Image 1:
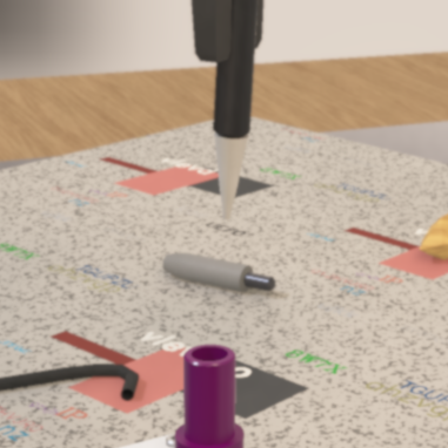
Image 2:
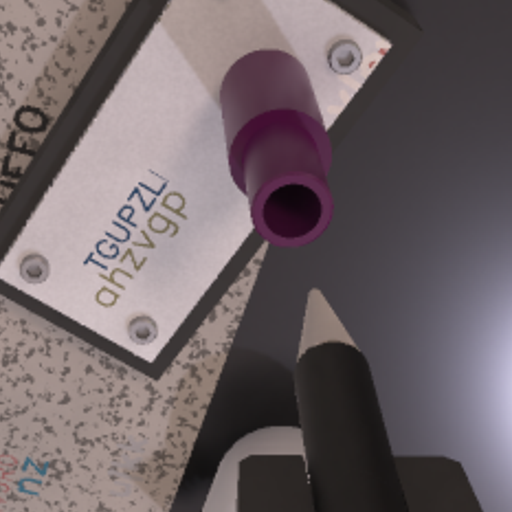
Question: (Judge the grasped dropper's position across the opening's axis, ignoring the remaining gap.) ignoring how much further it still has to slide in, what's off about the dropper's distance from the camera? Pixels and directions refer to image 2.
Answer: it's too close
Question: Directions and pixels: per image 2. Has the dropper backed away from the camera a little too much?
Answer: No
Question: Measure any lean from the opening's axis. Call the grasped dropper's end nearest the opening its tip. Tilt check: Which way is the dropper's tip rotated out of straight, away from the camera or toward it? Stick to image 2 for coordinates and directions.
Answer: The tip is rotated 3° away from the camera.
